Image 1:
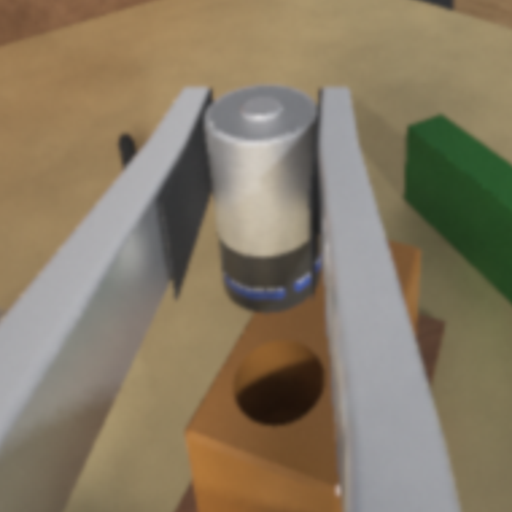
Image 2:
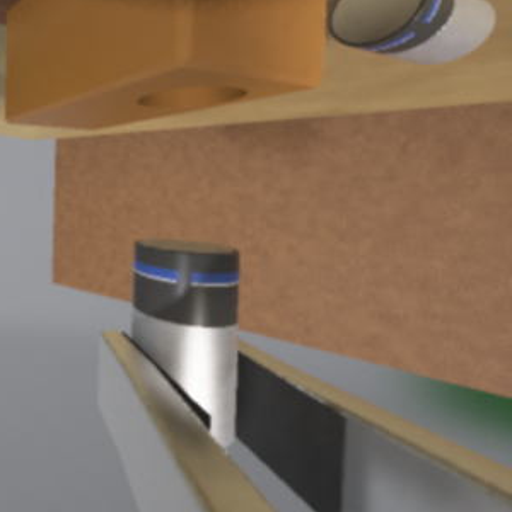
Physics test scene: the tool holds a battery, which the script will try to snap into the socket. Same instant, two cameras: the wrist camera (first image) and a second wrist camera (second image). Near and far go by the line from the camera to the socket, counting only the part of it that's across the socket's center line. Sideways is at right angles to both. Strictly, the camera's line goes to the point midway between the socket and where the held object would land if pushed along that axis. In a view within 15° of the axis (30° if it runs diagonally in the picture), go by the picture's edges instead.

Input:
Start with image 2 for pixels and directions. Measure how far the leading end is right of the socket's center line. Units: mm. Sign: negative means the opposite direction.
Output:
-0.1
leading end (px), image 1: (272, 273)
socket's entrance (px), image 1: (279, 380)
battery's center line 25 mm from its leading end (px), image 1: (267, 197)
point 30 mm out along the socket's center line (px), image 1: (274, 305)
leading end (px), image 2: (184, 245)
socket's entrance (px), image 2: (188, 98)
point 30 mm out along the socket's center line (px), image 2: (185, 204)
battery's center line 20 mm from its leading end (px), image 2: (182, 315)
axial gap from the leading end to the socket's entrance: 41.7 mm
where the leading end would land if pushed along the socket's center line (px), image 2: (188, 98)
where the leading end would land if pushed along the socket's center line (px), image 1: (280, 380)

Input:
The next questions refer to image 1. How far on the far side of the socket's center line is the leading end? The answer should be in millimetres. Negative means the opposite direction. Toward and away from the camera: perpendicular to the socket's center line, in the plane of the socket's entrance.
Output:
-0.1
